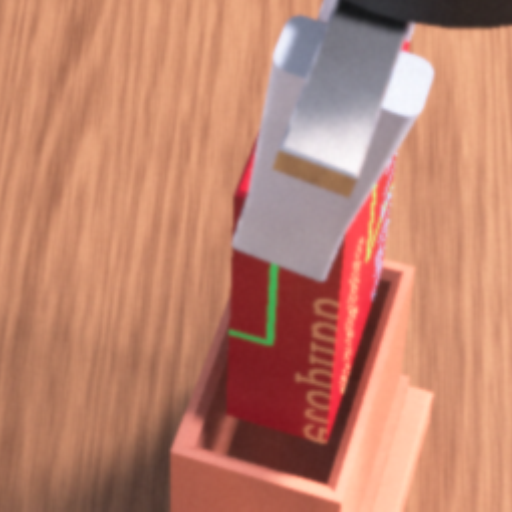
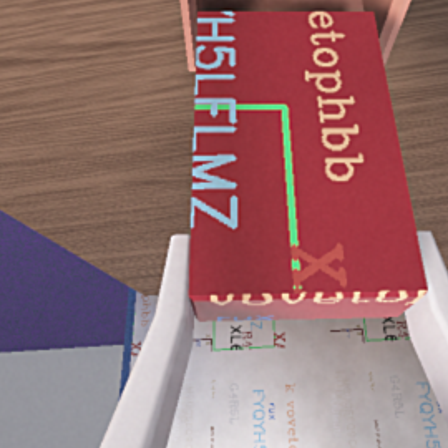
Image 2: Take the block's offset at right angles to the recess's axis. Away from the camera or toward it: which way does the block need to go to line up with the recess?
away
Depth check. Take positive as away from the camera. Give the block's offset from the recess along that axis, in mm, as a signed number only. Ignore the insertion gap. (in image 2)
-1.7
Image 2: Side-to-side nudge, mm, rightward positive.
2.6 mm
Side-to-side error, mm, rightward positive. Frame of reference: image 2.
-2.6 mm
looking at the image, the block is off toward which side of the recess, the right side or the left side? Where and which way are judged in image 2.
the left side
